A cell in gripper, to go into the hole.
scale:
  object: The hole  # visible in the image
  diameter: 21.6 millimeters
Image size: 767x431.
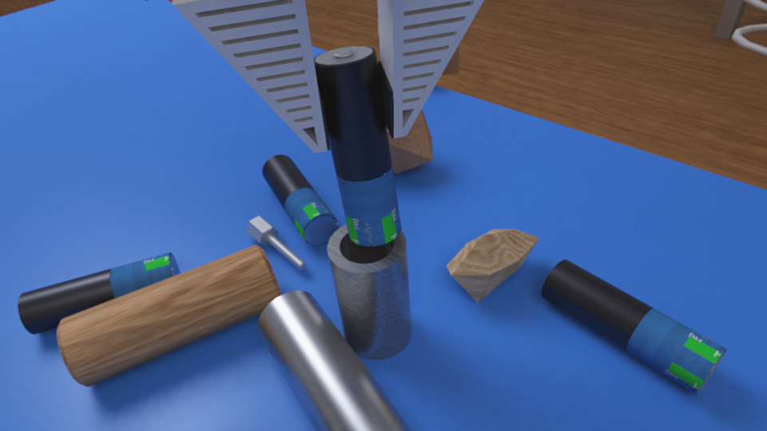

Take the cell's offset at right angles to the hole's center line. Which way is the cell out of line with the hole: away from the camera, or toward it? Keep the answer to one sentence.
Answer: It is out of line away from the camera.

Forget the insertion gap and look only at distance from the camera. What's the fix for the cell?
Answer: Move it toward the camera.

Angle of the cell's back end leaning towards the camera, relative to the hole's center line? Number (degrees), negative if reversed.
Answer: -8

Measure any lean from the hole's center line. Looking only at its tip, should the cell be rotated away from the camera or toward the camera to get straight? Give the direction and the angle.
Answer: Away from the camera, 8°

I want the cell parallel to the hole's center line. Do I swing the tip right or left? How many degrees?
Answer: 3 degrees left

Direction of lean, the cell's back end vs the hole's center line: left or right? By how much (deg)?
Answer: 3 degrees left

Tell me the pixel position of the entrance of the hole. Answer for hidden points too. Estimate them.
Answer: x=366, y=244

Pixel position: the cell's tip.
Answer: x=375, y=231

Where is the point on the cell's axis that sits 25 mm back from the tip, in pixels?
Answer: x=365, y=176

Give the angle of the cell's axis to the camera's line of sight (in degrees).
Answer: 56

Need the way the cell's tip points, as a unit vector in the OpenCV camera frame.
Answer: [0.14, 0.83, 0.54]

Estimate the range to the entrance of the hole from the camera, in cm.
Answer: 20.6 cm

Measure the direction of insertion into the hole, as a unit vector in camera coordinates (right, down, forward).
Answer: [0.08, 0.76, 0.64]

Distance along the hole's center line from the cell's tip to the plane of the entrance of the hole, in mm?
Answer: 3 mm

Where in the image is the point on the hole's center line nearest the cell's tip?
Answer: x=366, y=239

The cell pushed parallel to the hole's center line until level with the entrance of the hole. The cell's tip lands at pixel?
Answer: x=375, y=236

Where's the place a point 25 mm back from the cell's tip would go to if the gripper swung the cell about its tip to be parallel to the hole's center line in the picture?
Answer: x=369, y=180

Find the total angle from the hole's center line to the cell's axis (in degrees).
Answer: 8
